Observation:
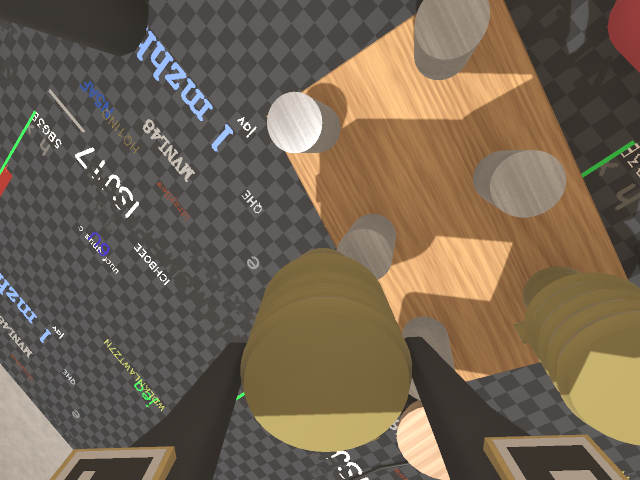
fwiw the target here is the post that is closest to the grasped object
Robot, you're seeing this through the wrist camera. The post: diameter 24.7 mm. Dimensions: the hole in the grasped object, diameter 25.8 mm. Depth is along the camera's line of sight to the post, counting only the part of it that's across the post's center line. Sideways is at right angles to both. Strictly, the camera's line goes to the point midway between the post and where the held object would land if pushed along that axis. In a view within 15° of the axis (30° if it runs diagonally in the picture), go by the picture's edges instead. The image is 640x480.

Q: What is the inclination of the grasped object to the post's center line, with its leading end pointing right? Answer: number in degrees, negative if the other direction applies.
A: -14
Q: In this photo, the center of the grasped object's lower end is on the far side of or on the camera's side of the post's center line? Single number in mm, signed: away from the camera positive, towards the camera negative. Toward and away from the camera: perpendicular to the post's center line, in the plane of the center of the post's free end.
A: 17.6
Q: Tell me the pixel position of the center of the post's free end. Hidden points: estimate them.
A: [363, 256]
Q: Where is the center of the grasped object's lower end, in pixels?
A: [322, 278]
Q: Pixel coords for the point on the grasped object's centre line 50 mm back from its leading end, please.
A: [325, 345]
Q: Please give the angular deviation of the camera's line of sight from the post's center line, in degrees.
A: 19°
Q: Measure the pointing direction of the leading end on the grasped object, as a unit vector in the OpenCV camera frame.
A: [0.00, -0.27, 0.96]
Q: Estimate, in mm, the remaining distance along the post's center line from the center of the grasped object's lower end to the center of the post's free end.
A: 4.0 mm
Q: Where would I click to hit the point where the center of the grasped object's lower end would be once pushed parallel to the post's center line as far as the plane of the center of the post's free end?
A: [325, 275]
